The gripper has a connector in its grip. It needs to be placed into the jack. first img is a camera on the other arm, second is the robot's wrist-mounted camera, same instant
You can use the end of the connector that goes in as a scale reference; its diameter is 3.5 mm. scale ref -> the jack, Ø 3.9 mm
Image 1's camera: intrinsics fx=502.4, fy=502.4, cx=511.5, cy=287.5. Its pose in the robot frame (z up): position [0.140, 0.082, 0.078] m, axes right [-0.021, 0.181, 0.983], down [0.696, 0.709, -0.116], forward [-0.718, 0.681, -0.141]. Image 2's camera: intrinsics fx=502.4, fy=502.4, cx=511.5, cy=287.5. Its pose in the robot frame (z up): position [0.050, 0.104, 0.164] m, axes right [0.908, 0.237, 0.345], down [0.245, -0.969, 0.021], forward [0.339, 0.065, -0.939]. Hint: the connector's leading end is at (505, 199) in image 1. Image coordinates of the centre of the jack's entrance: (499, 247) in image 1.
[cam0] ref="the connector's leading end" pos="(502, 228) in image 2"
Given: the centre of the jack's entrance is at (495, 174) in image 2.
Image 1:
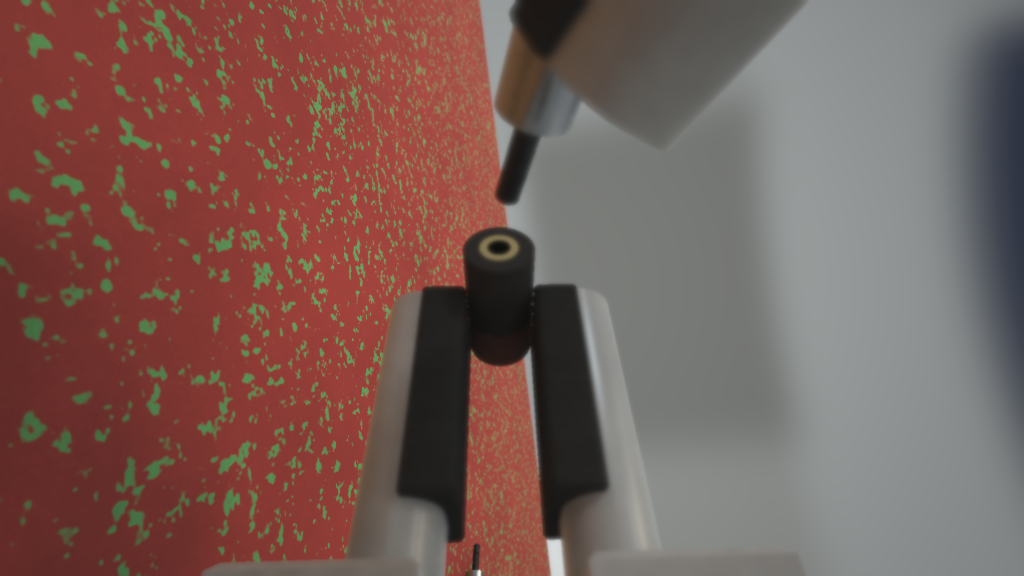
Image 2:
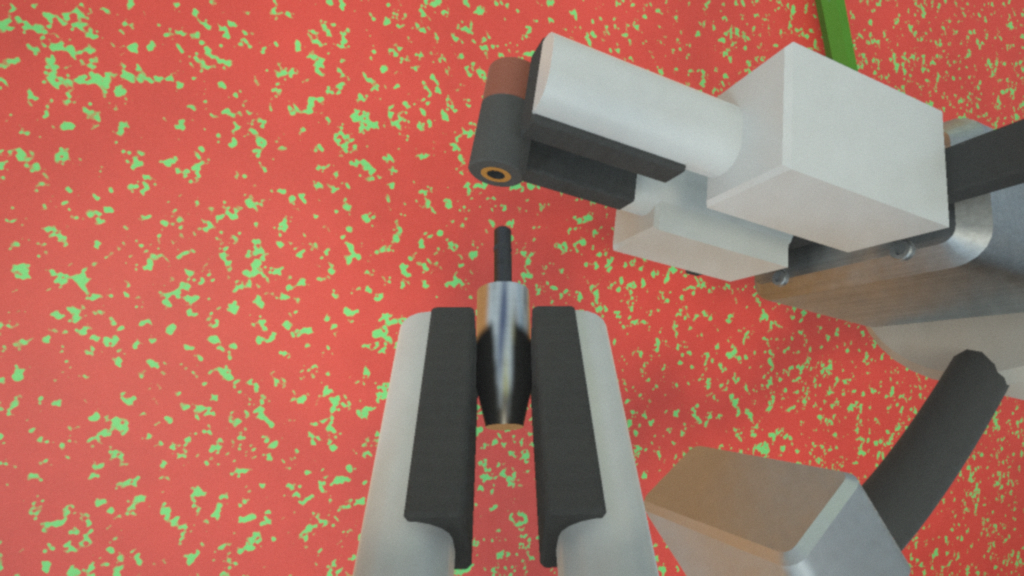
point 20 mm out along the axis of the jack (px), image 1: (497, 132)
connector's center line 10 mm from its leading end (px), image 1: (524, 139)
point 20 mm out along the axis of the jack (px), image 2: (477, 266)
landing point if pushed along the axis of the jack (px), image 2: (512, 177)
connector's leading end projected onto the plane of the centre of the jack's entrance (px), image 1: (506, 260)
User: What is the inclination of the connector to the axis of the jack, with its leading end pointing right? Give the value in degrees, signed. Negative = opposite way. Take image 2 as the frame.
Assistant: -9
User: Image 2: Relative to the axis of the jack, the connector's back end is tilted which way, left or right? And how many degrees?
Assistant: 9 degrees right
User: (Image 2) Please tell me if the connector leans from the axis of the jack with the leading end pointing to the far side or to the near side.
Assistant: far side
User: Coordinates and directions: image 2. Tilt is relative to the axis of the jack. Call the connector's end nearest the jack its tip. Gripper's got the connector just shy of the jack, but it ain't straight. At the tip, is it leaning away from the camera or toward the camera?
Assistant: Away
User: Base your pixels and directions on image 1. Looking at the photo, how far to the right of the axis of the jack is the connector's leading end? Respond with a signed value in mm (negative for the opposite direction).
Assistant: 1.1
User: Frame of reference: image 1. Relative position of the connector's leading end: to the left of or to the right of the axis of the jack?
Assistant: right
